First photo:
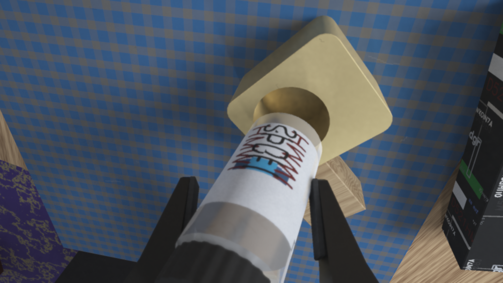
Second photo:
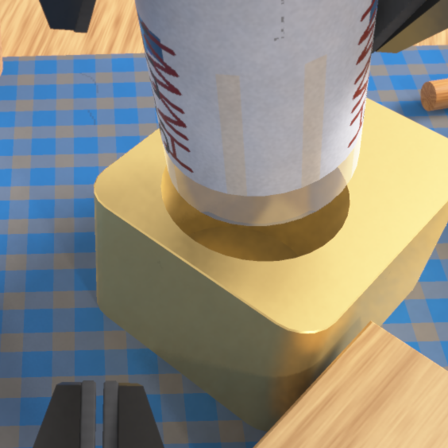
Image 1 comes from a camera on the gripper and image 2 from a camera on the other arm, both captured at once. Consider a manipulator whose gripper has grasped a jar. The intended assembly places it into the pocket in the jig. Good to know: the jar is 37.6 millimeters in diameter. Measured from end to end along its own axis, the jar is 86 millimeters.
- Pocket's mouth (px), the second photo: x=254, y=189
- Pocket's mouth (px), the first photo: x=290, y=122
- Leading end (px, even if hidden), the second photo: x=260, y=155
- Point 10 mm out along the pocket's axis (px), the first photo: x=289, y=132
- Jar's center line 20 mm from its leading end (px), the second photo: x=257, y=82
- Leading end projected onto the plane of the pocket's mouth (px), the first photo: x=287, y=128
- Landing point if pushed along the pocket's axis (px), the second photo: x=250, y=203
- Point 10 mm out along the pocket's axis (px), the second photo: x=261, y=155
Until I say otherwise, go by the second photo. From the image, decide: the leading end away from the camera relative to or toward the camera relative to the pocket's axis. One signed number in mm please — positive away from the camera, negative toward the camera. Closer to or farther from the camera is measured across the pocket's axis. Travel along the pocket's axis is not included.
-4.4
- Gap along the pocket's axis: 13.8 mm
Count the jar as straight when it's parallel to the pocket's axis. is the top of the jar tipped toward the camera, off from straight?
yes
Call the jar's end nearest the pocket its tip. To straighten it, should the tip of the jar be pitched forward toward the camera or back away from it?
The tip should be pitched forward toward the camera.
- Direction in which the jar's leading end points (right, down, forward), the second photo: [0.20, 0.52, 0.83]
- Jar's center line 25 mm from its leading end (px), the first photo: x=270, y=175
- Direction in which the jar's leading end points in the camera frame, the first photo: [0.35, -0.58, 0.74]
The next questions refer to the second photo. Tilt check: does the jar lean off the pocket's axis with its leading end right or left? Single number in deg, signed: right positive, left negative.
9
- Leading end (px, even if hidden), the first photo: x=285, y=142
